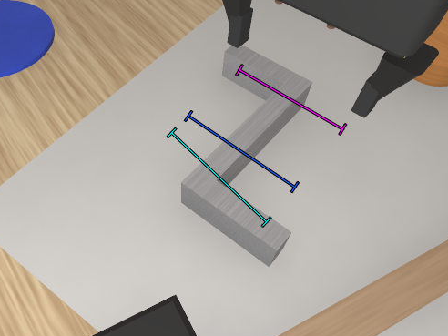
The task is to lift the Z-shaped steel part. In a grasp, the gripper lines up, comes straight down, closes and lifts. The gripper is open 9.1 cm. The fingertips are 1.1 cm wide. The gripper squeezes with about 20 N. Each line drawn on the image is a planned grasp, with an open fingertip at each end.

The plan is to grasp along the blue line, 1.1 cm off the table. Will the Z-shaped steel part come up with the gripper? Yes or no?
Yes
